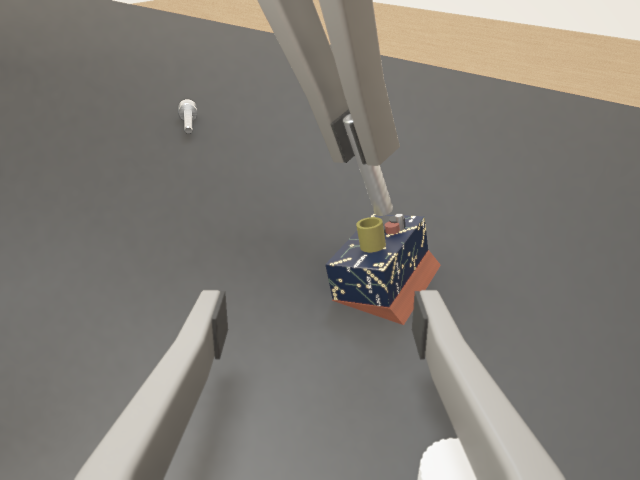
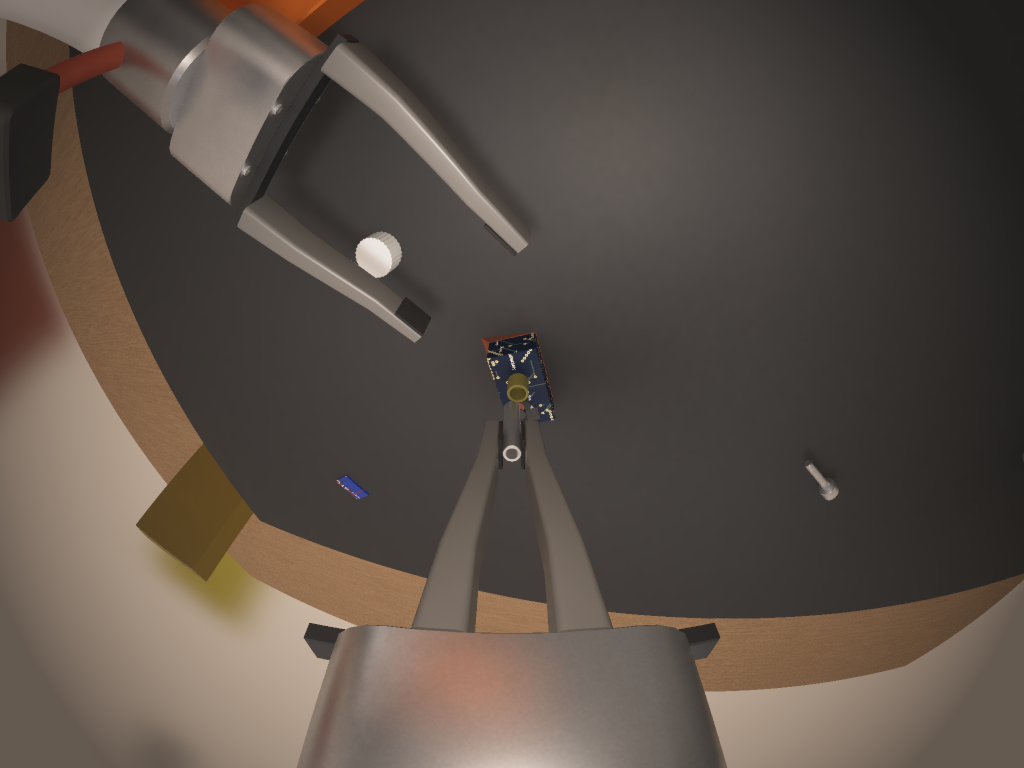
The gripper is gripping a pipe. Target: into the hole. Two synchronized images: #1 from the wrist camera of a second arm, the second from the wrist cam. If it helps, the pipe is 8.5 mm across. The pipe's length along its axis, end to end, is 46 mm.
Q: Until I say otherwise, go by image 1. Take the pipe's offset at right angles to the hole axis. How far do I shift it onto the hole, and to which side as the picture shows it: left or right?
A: 7.1 mm to the left

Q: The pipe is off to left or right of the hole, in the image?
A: Right

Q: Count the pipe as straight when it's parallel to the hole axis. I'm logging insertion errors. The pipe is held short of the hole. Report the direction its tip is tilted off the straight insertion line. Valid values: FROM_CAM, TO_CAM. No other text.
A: FROM_CAM

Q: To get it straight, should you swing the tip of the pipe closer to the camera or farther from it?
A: closer

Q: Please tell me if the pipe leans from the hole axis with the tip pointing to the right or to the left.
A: right

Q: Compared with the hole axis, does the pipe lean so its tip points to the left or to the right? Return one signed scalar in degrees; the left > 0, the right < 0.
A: -8

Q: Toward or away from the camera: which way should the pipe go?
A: Toward the camera
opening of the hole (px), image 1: (369,222)
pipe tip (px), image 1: (383,210)
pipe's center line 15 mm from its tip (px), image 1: (374,181)
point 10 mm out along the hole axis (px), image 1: (365,202)
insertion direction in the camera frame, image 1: [0.18, 0.88, 0.43]
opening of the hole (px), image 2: (517,393)
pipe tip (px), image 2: (512,408)
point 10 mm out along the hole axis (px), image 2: (517,404)
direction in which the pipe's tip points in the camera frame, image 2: [0.00, -0.39, 0.92]
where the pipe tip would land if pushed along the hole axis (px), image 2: (512,404)
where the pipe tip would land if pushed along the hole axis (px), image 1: (384,217)
